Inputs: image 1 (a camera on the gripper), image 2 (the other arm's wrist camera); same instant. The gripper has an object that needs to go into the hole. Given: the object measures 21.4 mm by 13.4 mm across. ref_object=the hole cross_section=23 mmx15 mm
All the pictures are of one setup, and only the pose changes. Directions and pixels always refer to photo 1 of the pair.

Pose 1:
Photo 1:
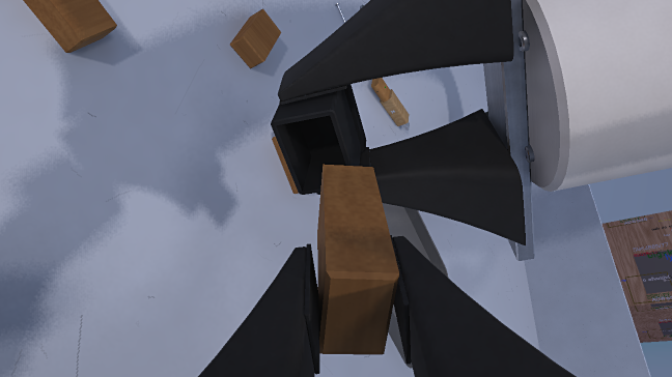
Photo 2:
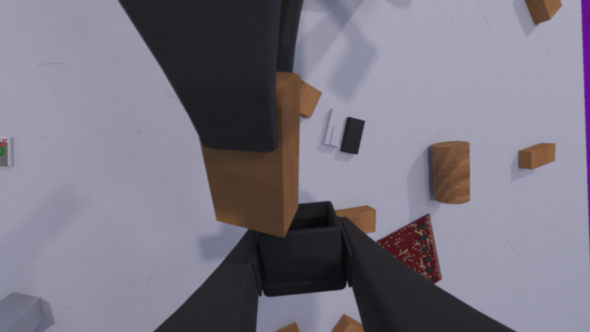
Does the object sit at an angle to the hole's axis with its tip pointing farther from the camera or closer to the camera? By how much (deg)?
9° farther

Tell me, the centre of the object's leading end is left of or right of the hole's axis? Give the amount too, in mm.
10.0 mm right
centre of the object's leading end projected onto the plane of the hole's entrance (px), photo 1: (345, 186)

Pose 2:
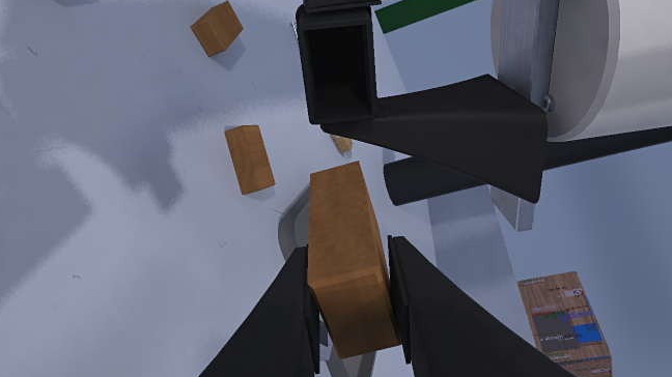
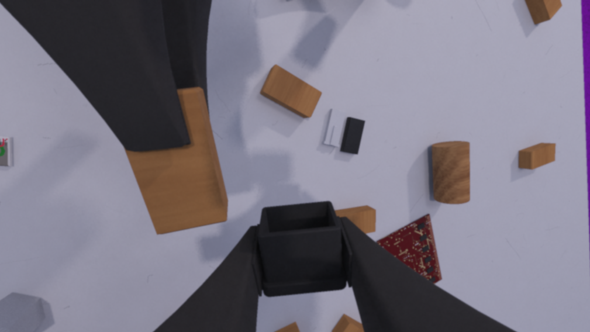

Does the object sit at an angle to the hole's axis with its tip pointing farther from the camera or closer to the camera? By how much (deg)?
0°
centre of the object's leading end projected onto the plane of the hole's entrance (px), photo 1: (344, 193)

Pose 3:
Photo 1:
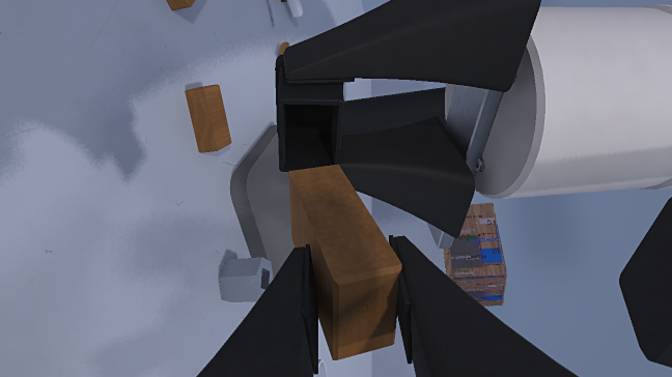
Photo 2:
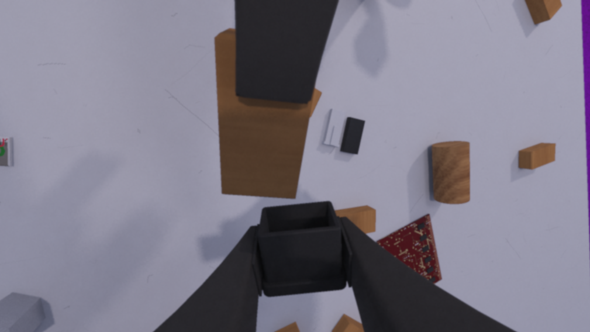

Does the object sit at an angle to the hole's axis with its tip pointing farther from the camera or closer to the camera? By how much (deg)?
12° farther

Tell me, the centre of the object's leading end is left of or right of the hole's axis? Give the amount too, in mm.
0.5 mm right
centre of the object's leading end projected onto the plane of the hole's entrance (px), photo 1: (312, 167)

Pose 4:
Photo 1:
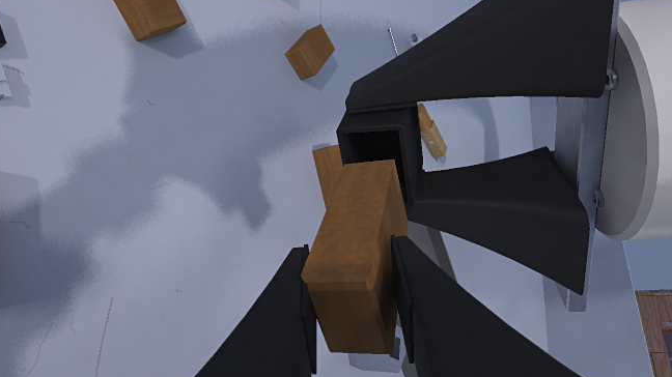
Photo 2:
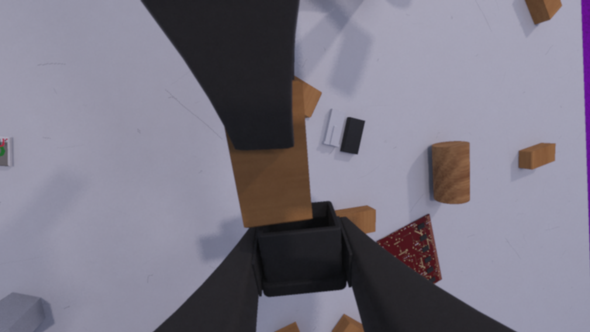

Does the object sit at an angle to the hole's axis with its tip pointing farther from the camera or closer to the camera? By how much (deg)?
0°

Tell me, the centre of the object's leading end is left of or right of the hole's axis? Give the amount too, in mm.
2.2 mm right
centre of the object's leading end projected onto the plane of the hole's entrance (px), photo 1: (378, 189)
